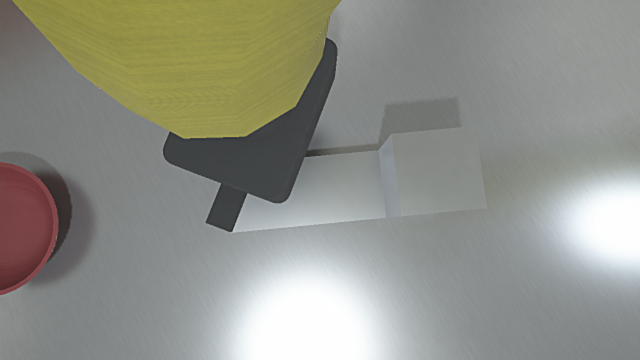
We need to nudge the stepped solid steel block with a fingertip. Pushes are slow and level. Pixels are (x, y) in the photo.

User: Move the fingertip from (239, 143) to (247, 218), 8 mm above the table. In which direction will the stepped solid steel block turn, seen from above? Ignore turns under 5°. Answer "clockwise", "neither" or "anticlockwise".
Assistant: anticlockwise
